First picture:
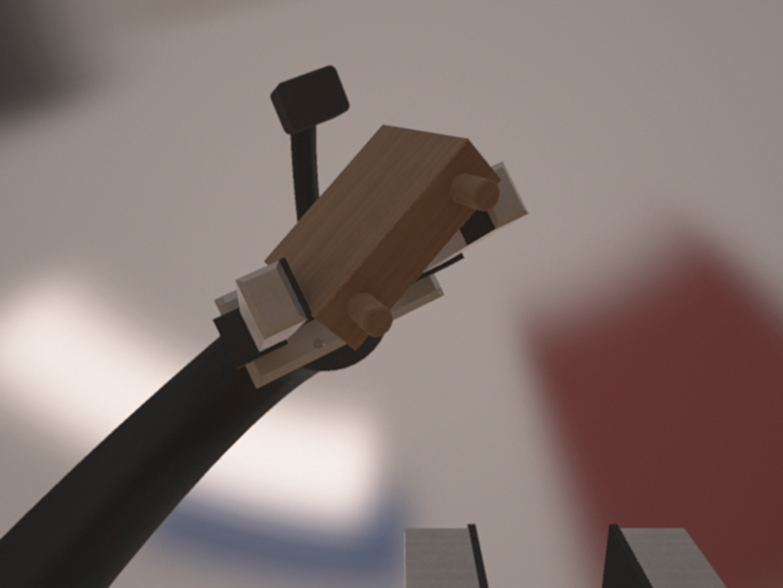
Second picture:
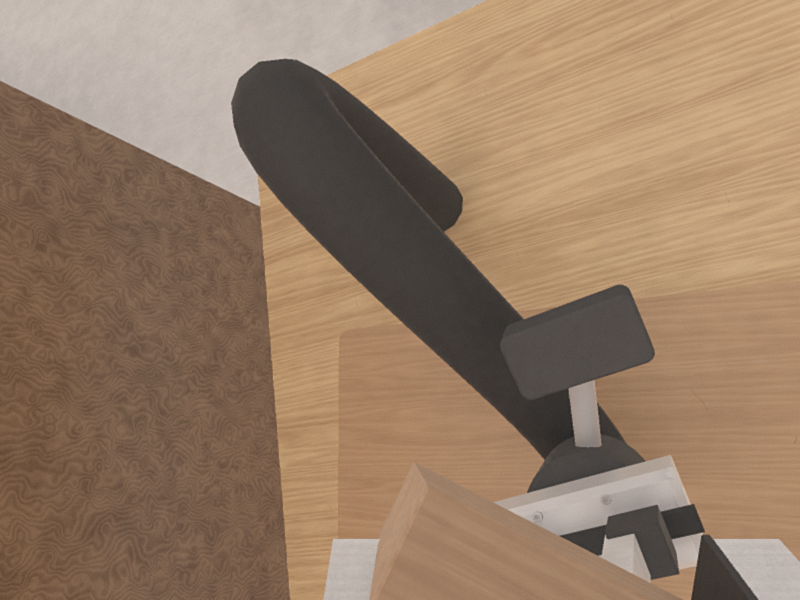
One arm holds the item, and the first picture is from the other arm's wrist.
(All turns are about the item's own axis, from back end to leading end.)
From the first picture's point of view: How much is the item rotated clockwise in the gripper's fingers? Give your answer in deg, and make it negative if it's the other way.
-26

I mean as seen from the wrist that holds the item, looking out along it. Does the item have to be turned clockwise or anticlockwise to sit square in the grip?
Anticlockwise

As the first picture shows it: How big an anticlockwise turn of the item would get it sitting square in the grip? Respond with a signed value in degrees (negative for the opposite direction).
-26

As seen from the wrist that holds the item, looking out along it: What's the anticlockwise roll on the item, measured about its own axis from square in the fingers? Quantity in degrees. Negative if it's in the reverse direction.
-26
